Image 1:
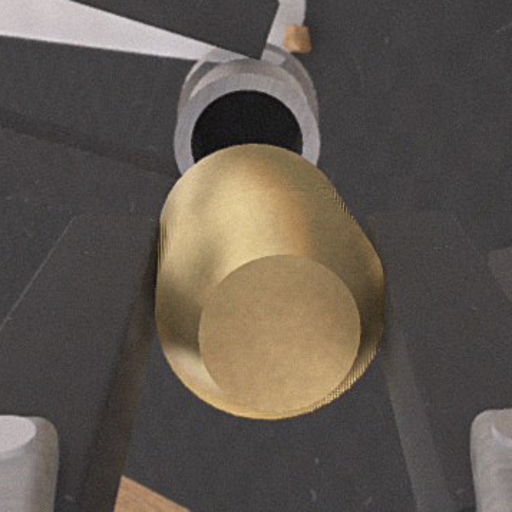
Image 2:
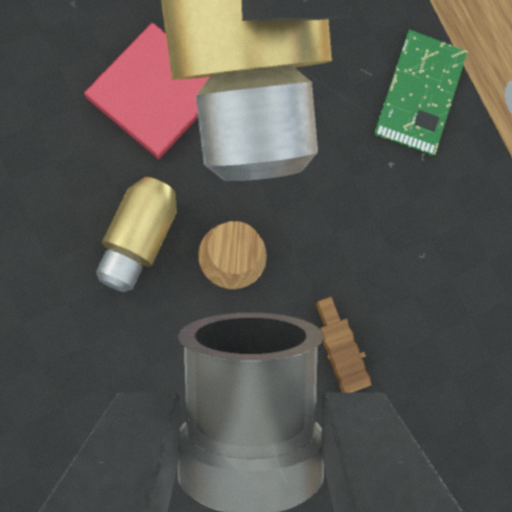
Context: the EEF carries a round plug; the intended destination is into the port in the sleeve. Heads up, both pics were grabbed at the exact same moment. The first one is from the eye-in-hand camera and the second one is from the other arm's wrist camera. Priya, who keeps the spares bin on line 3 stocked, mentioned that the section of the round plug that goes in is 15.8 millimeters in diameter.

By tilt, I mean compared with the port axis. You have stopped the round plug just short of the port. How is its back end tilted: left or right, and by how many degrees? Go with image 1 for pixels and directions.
Right, 4°
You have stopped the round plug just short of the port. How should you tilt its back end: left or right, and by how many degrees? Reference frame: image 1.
Left, 4°
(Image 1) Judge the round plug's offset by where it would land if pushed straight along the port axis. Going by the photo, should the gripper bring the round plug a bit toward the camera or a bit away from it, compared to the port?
A bit toward the camera, 2 mm.
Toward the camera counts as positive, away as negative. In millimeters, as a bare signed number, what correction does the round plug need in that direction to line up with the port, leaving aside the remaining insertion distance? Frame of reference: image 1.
2
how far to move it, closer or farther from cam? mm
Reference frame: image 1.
closer, 2 mm
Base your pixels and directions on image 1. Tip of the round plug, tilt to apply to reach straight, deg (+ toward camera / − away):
5°
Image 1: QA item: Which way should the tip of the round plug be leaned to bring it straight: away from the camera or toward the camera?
The tip should be leaned 5° toward the camera.
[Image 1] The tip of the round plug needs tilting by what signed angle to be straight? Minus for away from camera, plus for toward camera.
+5°
